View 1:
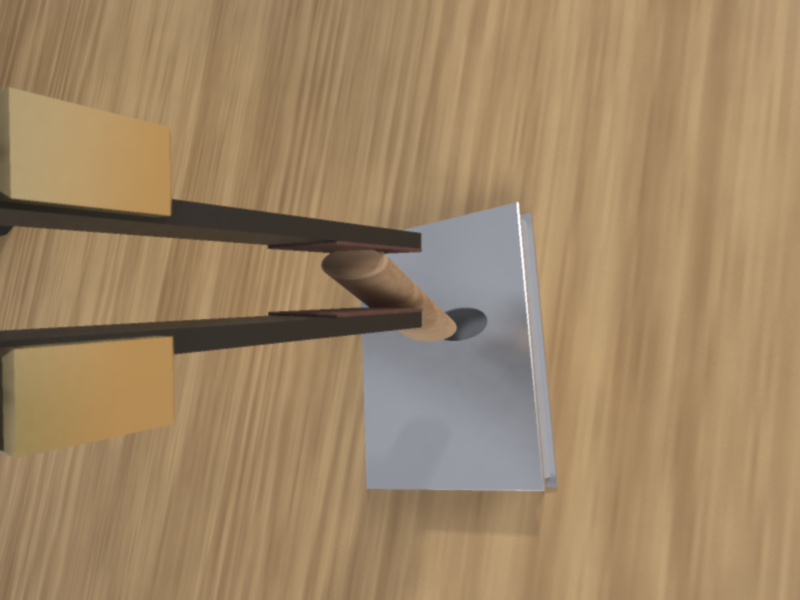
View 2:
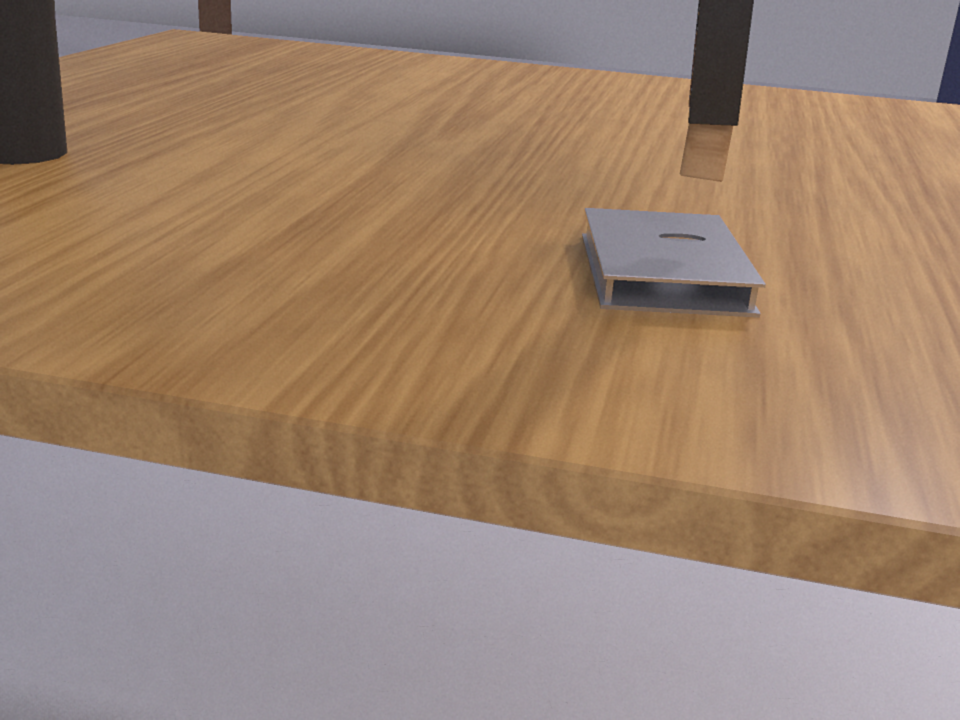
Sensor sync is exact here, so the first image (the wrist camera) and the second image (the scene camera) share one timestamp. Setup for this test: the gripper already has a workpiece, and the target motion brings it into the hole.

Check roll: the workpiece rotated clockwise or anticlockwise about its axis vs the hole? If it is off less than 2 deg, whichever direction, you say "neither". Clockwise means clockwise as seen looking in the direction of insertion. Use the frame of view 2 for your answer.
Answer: Clockwise

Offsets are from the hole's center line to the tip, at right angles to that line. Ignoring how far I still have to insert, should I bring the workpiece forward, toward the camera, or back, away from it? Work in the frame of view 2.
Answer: I should bring it back.

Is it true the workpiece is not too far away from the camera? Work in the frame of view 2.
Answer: Yes

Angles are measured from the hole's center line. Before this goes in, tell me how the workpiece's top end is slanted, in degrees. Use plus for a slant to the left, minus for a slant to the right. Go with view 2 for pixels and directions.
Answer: -2°

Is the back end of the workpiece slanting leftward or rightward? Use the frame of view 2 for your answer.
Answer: It slants rightward.

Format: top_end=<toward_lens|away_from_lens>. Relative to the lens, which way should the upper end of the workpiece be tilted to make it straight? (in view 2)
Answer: top_end=toward_lens

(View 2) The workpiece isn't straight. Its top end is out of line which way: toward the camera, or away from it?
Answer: away

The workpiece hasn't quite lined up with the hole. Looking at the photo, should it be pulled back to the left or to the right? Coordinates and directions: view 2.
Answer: It should be pulled back to the left.
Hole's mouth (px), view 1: [458, 324]
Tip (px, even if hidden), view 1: [428, 328]
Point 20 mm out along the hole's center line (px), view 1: [434, 316]
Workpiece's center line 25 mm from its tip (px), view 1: [395, 299]
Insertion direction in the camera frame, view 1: [0.52, 0.16, 0.84]
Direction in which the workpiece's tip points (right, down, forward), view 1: [0.44, 0.39, 0.81]
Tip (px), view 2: [700, 178]
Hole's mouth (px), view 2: [682, 237]
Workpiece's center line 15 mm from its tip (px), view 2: [706, 147]
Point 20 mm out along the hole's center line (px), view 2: [687, 199]
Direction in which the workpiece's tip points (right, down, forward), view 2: [-0.14, 0.97, 0.21]
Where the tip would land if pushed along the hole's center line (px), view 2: [691, 241]
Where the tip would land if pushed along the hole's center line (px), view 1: [468, 338]
